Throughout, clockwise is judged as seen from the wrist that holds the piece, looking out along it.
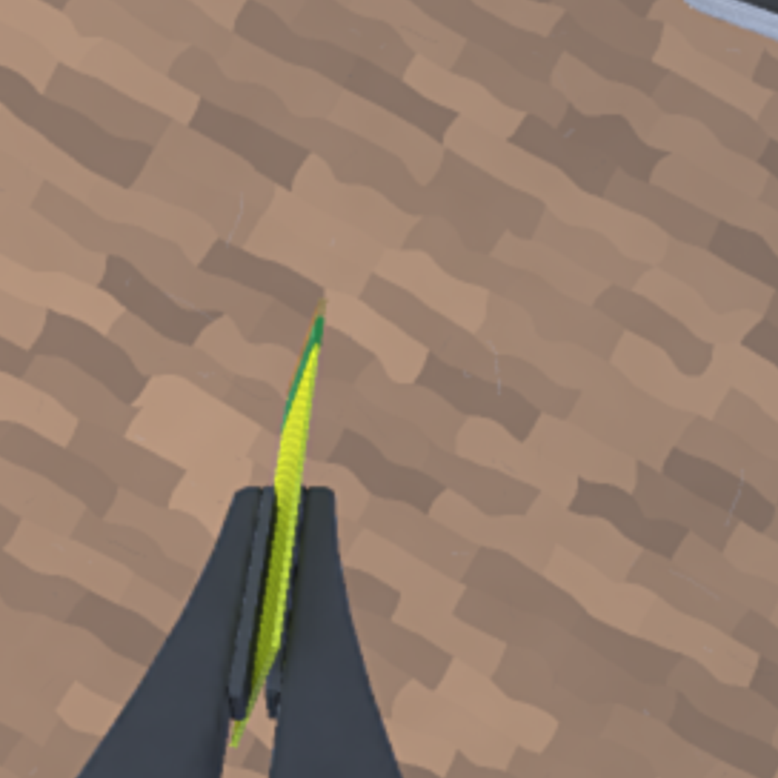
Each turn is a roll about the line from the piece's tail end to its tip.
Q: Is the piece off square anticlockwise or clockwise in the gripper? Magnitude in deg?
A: 19 degrees clockwise
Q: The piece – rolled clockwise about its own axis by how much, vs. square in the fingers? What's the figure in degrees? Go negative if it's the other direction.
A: +19
